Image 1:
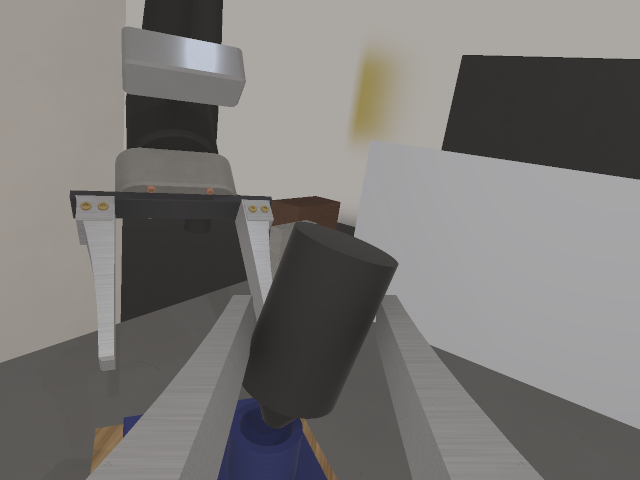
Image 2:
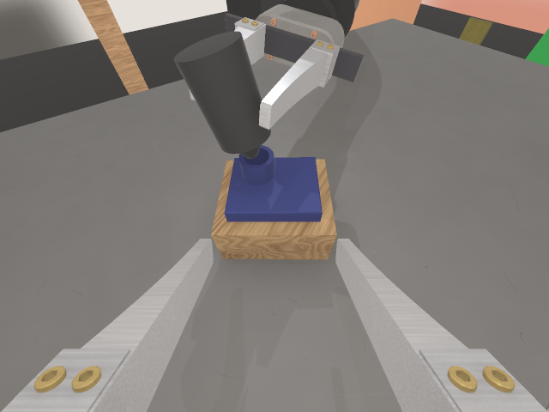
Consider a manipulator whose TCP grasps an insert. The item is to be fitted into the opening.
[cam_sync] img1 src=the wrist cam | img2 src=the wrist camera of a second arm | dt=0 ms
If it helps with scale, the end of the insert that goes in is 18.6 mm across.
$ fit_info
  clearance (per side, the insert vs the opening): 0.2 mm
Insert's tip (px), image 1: (273, 419)
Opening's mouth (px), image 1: (266, 425)
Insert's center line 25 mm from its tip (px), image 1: (298, 359)
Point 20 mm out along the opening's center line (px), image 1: (273, 375)
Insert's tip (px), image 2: (252, 155)
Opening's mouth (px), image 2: (256, 156)
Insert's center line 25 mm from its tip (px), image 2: (239, 124)
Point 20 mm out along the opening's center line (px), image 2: (253, 132)
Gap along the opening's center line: 1.4 mm
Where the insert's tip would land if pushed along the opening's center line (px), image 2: (252, 156)
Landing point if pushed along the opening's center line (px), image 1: (273, 423)
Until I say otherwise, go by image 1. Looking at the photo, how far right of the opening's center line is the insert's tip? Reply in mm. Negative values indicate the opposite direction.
2.1
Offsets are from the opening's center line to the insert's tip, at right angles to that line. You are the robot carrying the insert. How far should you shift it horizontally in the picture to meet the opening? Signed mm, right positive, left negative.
-2.1 mm
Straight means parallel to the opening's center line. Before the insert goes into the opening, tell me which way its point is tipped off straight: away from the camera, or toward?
Toward
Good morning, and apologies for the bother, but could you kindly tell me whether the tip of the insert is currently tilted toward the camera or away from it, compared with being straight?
Toward
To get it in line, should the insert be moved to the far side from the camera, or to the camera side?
To the camera side, 1.4 mm.
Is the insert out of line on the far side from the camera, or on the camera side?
On the far side from the camera, 1.4 mm.
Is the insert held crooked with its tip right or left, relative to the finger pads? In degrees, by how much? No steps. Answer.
21.1 deg left
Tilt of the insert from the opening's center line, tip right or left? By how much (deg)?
12.9 deg left
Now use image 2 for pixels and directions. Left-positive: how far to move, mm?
-2.5 mm
